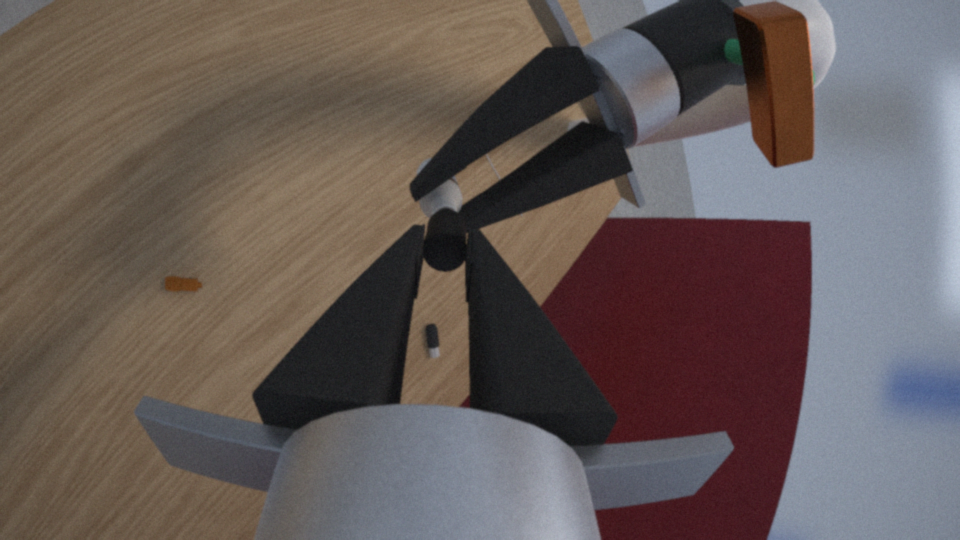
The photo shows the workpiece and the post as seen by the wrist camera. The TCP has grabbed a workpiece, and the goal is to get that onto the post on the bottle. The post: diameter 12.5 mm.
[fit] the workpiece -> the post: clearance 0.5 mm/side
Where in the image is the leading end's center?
[446, 227]
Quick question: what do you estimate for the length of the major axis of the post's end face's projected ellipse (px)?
26
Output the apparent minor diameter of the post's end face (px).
24
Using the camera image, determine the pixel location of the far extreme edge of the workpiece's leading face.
[450, 243]
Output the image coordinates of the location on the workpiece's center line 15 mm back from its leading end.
[445, 241]
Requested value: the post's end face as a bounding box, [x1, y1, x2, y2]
[432, 205, 458, 229]
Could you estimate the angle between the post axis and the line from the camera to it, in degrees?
24
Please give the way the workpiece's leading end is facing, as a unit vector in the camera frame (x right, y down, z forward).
[-0.04, -0.51, 0.86]
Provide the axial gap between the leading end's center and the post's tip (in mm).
6.2
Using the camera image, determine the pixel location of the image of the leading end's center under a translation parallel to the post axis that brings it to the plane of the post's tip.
[445, 221]
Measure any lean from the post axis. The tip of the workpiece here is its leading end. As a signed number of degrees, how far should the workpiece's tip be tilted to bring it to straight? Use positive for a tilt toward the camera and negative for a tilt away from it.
+3°
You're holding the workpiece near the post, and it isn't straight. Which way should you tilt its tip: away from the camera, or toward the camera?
toward
